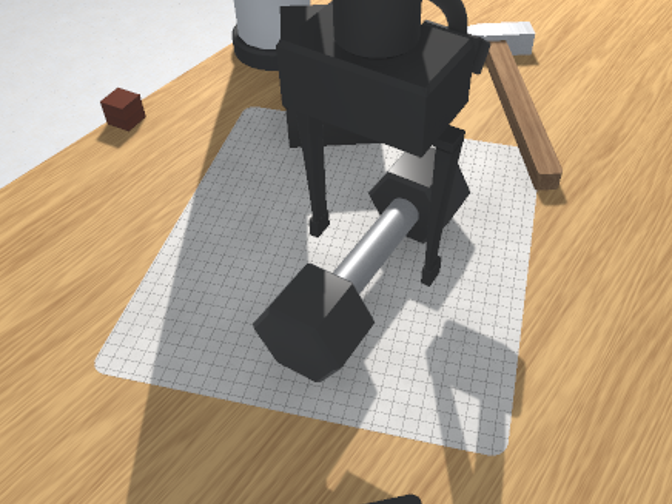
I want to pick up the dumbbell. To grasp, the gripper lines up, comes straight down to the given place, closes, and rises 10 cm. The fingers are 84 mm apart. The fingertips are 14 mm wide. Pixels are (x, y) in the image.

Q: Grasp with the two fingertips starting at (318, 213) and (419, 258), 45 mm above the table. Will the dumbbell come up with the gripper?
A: No.
